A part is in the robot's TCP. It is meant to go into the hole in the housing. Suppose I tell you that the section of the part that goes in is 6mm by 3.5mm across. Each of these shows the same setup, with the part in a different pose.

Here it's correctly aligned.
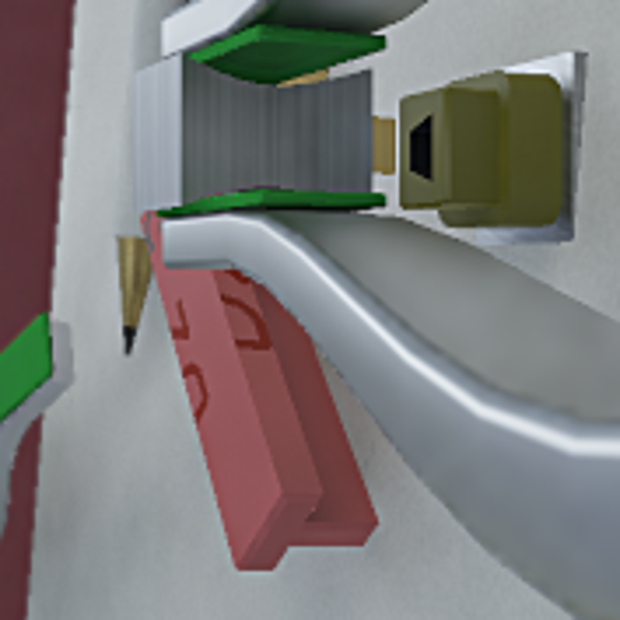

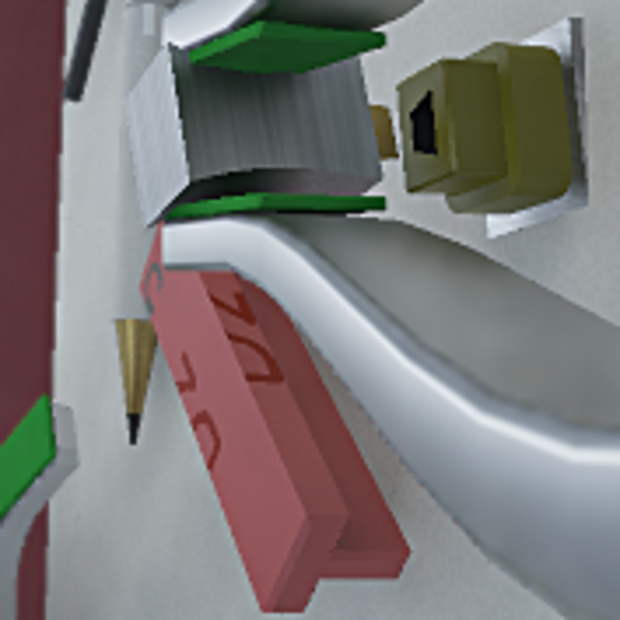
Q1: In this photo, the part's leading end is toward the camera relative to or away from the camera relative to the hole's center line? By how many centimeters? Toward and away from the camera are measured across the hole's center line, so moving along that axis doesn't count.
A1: away, 0.26 cm
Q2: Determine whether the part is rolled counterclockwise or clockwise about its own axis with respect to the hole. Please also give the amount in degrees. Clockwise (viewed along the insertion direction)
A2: counterclockwise, 8 degrees
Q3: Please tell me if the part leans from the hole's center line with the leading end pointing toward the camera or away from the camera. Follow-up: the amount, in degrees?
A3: 0 degrees
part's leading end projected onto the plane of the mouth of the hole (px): (408, 140)
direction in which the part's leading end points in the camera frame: [0.92, -0.04, 0.39]
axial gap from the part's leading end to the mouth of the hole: 0.26 cm

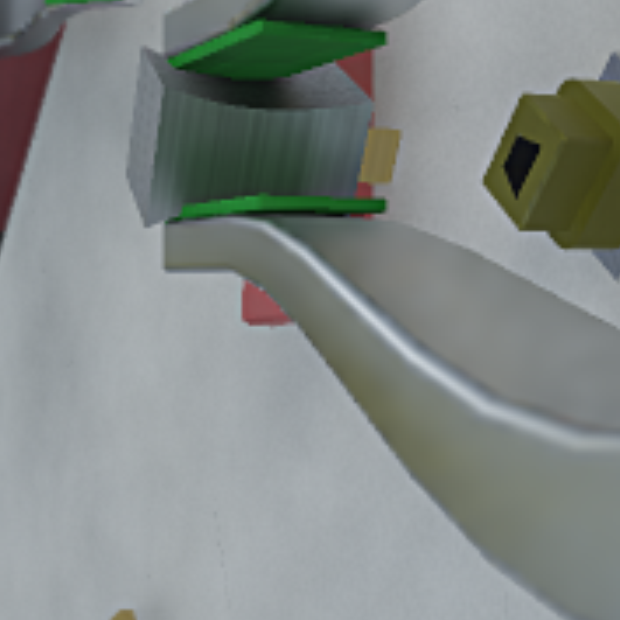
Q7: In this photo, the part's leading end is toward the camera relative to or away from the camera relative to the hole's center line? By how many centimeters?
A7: toward, 0.15 cm
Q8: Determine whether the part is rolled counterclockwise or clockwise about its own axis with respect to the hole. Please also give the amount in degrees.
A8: counterclockwise, 13 degrees
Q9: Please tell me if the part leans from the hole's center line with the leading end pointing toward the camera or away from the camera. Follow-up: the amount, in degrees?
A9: toward, 10 degrees
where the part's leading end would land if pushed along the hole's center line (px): (528, 157)
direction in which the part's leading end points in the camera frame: [0.97, 0.04, 0.24]
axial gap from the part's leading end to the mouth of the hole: 1.72 cm

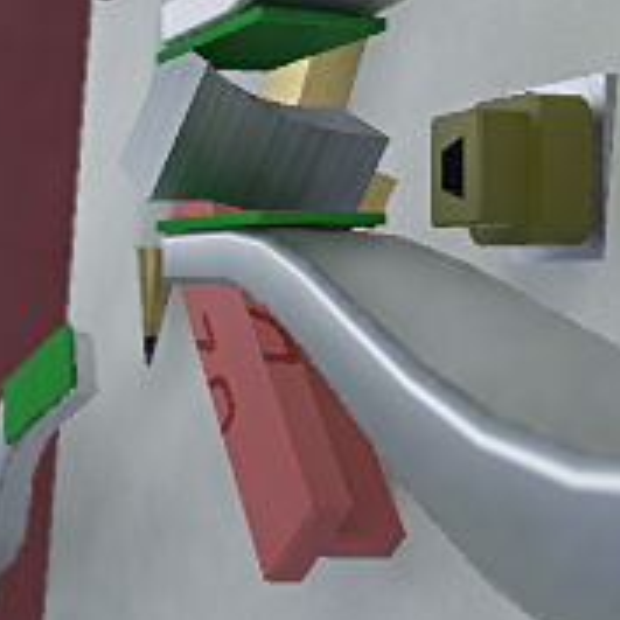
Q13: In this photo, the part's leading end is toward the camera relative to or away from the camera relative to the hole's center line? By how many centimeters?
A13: toward, 0.04 cm
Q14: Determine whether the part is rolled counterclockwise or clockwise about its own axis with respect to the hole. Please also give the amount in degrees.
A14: clockwise, 21 degrees
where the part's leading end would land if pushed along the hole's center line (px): (453, 203)
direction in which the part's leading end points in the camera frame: [0.87, 0.29, 0.39]
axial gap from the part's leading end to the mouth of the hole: 0.92 cm

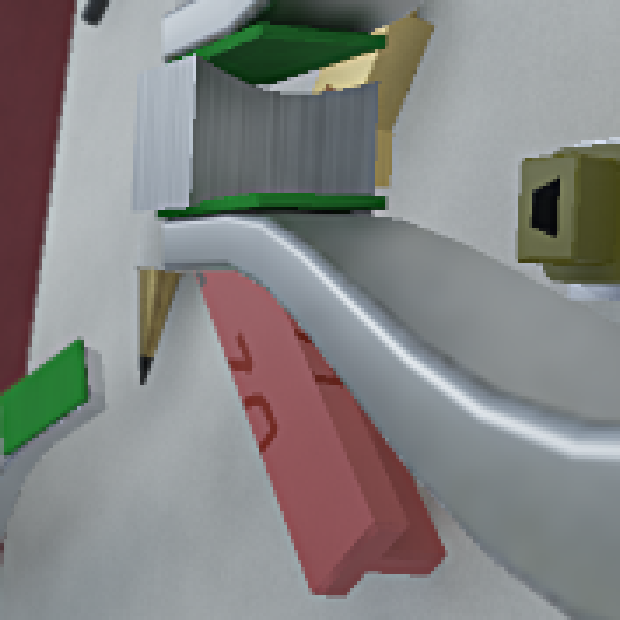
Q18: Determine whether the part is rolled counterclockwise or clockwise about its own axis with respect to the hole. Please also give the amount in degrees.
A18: clockwise, 1 degree
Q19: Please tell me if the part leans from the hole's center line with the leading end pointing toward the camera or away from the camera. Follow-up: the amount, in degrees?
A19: toward, 2 degrees
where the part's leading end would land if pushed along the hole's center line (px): (547, 184)
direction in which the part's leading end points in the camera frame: [0.89, 0.05, 0.46]
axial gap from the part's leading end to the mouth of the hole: 2.39 cm

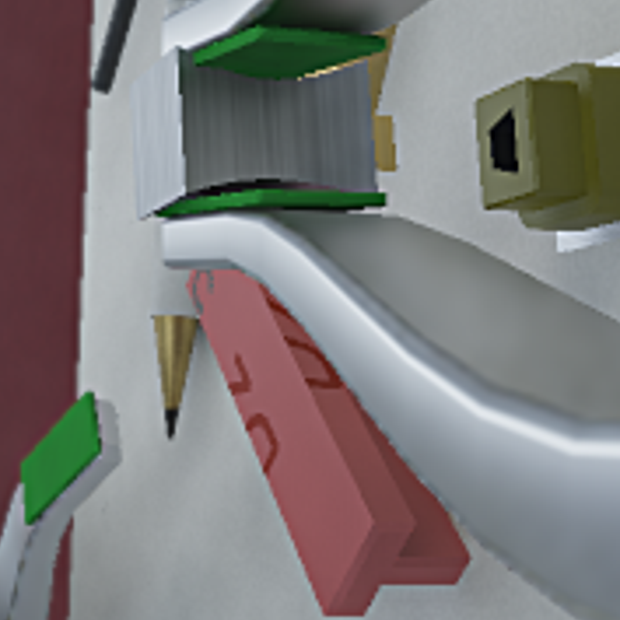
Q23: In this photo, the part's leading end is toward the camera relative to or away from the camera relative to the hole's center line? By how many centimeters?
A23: away, 0.48 cm
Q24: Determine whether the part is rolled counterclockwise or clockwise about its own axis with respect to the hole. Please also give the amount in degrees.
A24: counterclockwise, 1 degree
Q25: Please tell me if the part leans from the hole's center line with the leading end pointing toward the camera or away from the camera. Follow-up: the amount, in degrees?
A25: toward, 1 degree
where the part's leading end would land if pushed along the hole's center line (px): (475, 152)
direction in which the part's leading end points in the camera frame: [0.92, 0.00, 0.40]
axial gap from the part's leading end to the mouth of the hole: 1.13 cm

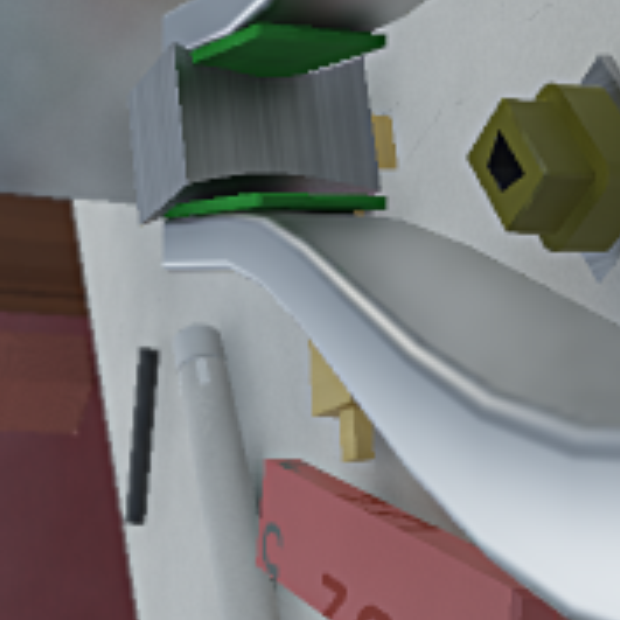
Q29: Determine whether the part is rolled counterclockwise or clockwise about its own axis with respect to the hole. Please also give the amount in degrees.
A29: clockwise, 26 degrees
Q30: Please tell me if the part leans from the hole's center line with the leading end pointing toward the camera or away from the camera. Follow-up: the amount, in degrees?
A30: 0 degrees
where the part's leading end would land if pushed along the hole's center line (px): (503, 153)
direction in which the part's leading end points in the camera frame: [0.92, 0.00, 0.39]
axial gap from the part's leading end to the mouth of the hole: 1.48 cm

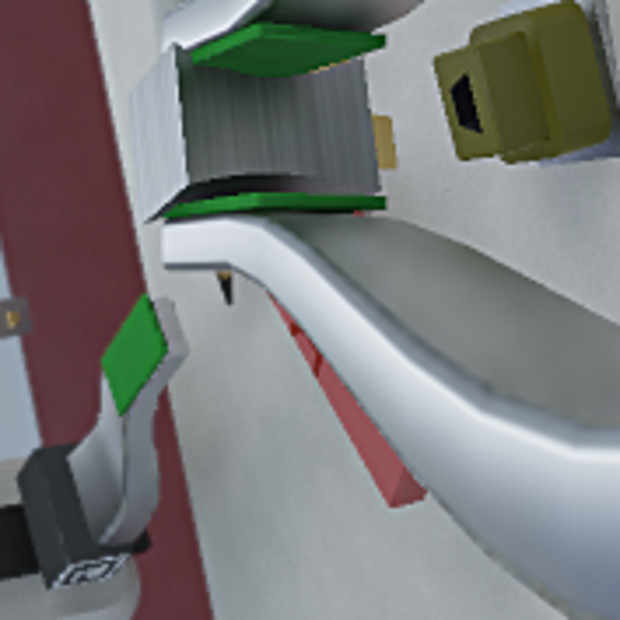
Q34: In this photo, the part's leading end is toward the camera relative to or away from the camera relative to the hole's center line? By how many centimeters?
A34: toward, 0.29 cm
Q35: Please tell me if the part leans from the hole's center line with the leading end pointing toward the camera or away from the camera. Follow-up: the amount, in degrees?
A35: away, 4 degrees
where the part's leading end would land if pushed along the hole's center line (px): (483, 119)
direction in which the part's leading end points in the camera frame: [0.92, 0.00, 0.40]
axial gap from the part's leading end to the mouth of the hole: 1.22 cm
